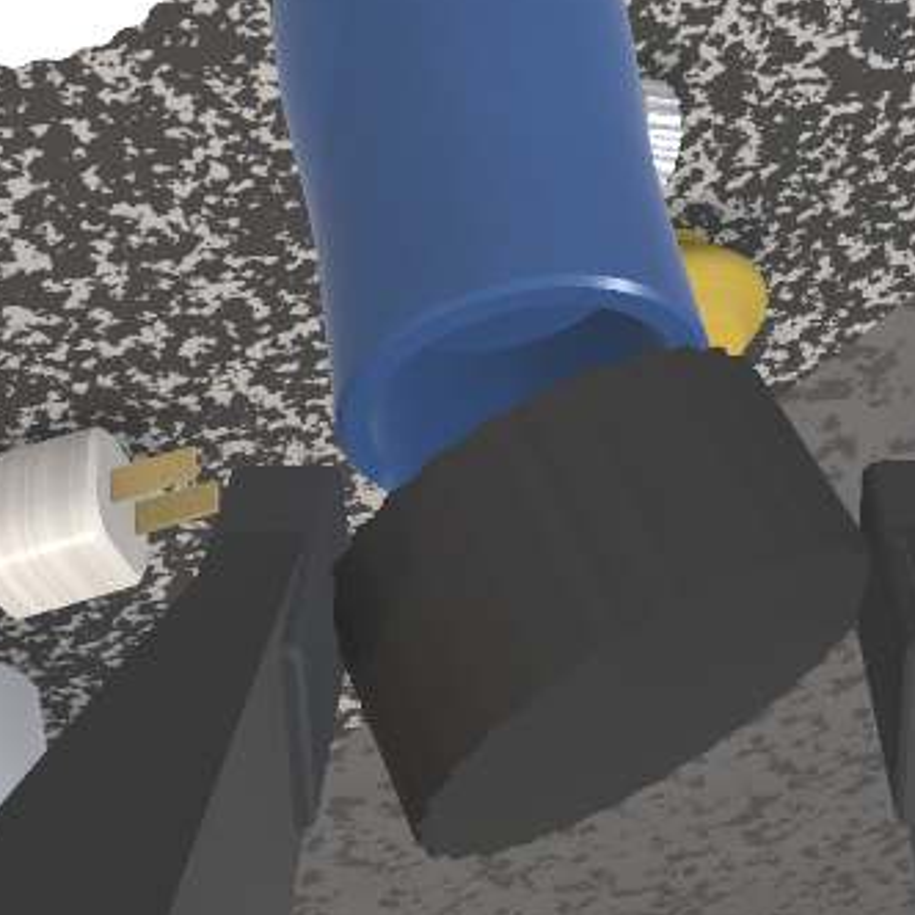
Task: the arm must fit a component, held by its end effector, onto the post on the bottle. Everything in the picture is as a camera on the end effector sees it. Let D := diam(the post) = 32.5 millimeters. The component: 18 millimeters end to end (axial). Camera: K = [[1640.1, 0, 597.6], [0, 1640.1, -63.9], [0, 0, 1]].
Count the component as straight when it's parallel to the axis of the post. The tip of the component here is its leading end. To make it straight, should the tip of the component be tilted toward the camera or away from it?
The tip should be tilted 8.3° away from the camera.
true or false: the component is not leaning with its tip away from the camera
true
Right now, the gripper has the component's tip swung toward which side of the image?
Left
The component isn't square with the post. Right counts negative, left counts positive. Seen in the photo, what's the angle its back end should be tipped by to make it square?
15.1°
